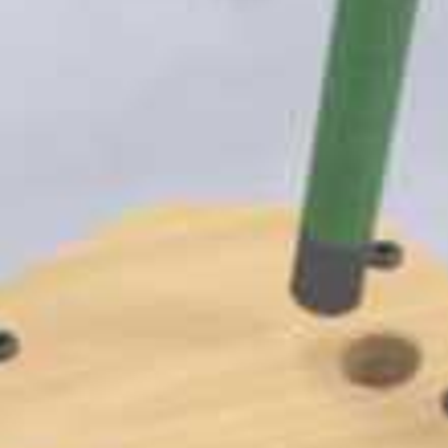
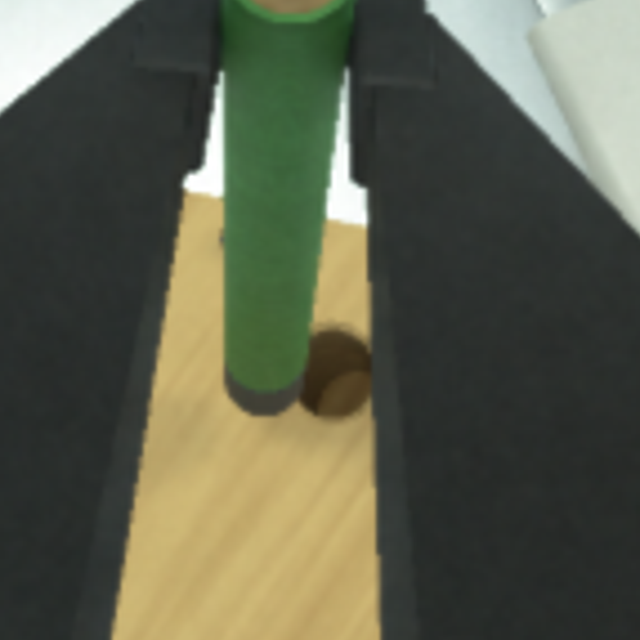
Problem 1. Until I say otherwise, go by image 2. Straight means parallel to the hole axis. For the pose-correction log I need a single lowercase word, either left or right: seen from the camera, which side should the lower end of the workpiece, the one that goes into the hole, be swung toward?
right
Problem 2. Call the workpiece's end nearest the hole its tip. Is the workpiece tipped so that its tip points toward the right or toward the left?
Its tip points toward the left.
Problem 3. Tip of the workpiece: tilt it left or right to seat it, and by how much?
Right by 9°
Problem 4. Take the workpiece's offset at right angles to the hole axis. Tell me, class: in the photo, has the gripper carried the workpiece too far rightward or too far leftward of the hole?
It has carried it too far leftward.
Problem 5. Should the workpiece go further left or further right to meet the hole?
right
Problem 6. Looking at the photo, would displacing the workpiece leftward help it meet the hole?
No
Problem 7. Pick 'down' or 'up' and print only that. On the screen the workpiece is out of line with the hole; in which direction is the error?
down
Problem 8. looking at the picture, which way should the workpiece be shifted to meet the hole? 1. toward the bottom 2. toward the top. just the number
2
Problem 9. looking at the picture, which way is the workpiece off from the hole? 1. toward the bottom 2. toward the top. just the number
1
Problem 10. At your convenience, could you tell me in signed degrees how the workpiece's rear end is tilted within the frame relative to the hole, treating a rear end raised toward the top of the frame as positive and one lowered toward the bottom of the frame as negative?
+4°
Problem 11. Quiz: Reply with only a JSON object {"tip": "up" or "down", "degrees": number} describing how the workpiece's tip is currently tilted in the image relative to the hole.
{"tip": "down", "degrees": 4}
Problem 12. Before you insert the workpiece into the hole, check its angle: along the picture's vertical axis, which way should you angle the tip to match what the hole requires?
Up
